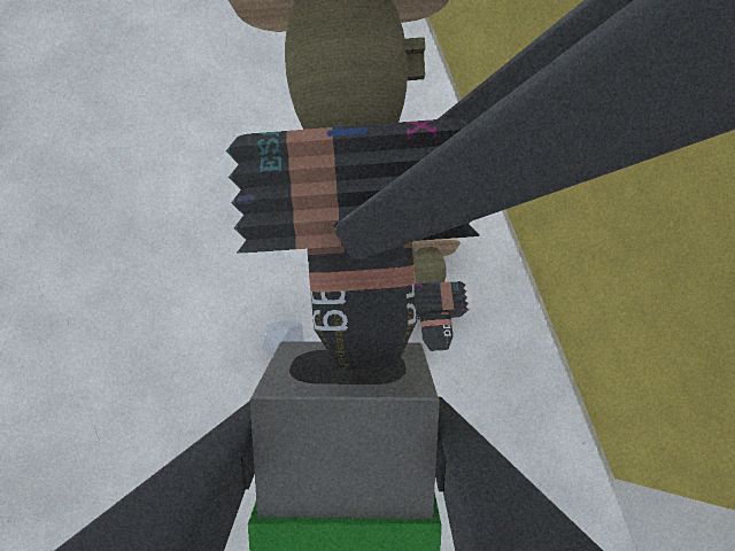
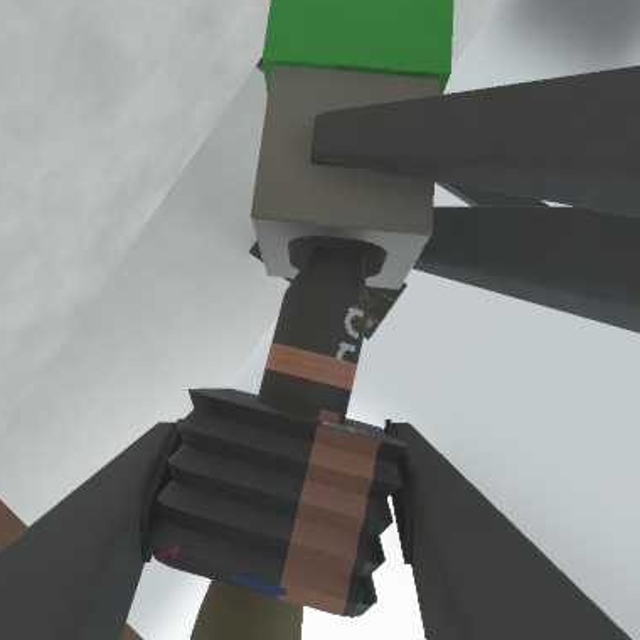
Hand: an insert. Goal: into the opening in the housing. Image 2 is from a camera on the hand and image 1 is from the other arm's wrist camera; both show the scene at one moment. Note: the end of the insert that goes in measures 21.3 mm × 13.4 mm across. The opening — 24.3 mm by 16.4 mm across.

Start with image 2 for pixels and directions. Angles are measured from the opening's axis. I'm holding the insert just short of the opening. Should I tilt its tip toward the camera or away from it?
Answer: Away from the camera.
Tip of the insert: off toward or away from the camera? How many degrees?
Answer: Toward, 5°
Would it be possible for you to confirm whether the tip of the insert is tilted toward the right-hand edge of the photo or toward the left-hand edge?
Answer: It is tilted toward the right-hand edge.
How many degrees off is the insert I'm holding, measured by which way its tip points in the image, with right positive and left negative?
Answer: 8°
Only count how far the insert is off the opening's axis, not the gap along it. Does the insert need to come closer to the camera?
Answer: No.
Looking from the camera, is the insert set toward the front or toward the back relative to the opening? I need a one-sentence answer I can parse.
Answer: It is set toward the front.
